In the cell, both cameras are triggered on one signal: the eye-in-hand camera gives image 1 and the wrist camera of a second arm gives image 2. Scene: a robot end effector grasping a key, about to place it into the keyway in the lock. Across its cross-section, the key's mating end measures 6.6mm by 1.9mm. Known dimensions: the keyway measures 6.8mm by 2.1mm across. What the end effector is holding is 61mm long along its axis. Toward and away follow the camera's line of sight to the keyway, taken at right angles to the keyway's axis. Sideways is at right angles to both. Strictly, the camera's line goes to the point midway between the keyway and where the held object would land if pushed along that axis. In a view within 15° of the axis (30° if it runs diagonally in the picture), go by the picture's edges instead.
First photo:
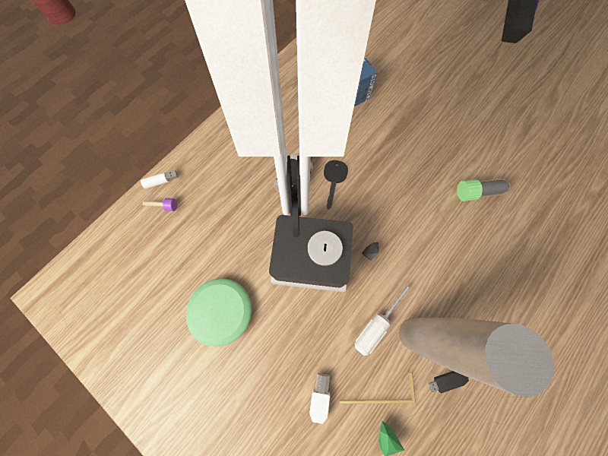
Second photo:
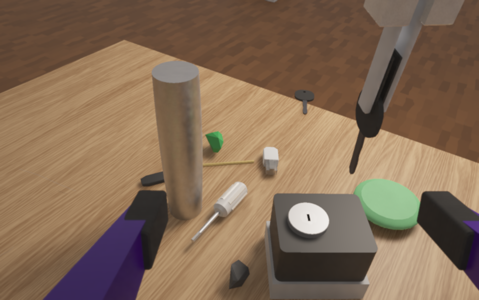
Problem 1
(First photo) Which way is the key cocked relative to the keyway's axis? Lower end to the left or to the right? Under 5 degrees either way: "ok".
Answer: ok
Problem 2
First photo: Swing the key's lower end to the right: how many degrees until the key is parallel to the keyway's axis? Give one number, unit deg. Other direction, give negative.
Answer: 0
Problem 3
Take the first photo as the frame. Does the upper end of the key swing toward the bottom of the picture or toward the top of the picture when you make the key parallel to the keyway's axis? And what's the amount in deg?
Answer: Up, 1 degree
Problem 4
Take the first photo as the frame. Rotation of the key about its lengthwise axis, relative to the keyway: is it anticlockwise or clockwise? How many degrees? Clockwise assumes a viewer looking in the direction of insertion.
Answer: Can't tell exactly from this view: somewhere between 11 degrees clockwise and 21 degrees anticlockwise. I'd look again from closer, or from another side.
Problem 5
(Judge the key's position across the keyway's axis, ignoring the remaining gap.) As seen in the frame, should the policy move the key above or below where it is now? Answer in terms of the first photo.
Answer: Below
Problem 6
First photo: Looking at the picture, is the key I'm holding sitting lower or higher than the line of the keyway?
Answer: higher
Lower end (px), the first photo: [298, 231]
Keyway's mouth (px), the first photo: [325, 247]
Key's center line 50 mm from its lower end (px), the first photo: [295, 209]
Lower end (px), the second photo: [351, 173]
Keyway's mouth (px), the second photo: [308, 217]
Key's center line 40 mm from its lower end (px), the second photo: [365, 123]
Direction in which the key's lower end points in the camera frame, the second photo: [-0.03, 0.79, 0.62]
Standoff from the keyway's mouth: 44 mm
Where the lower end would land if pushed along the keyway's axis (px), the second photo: [337, 217]
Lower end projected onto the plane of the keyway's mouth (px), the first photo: [300, 245]
